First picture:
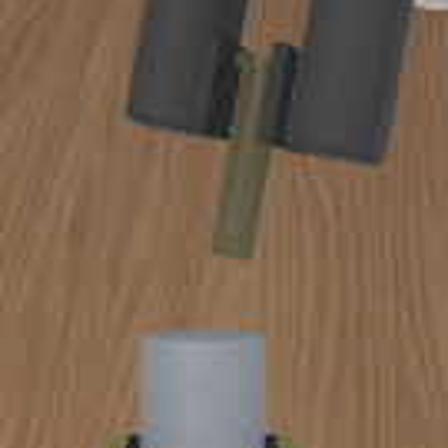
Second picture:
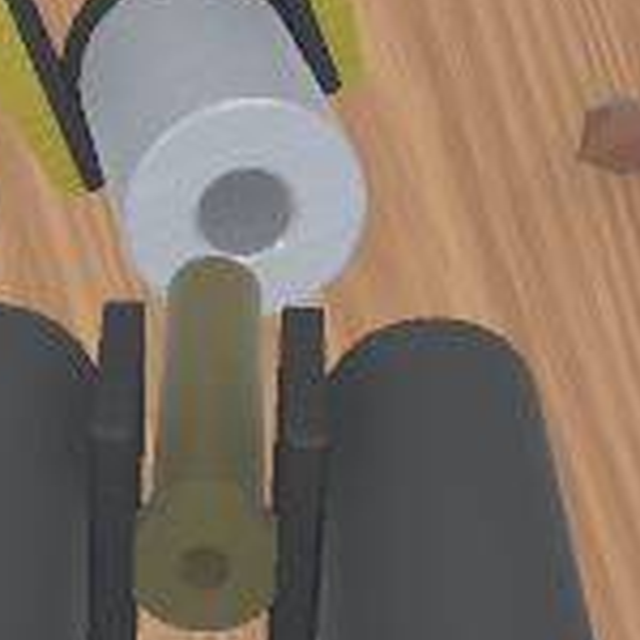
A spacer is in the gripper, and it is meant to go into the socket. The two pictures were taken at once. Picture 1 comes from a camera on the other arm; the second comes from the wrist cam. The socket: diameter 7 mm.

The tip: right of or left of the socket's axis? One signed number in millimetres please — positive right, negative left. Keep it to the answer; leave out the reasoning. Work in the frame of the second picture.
-4
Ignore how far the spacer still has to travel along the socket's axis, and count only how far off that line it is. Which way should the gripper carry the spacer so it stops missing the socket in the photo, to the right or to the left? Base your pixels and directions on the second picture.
It should carry it to the right.
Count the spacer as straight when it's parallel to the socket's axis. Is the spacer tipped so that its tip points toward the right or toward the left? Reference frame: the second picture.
Its tip points toward the right.
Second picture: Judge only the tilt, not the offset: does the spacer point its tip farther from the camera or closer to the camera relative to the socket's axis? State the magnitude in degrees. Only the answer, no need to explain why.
4 deg farther
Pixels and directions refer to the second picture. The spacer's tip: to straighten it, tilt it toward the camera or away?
Toward, by 4°.
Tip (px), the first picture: (230, 256)
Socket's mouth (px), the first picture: (201, 334)
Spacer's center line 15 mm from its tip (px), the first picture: (248, 156)
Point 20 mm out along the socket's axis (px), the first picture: (201, 199)
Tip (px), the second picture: (214, 298)
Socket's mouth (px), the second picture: (246, 216)
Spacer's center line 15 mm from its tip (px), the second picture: (209, 420)
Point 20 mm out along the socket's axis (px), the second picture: (306, 358)
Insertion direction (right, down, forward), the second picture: [-0.17, -0.54, 0.82]
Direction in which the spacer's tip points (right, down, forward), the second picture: [0.02, -0.55, 0.84]
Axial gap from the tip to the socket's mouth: 11 mm
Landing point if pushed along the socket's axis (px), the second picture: (185, 221)
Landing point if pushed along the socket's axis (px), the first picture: (230, 335)
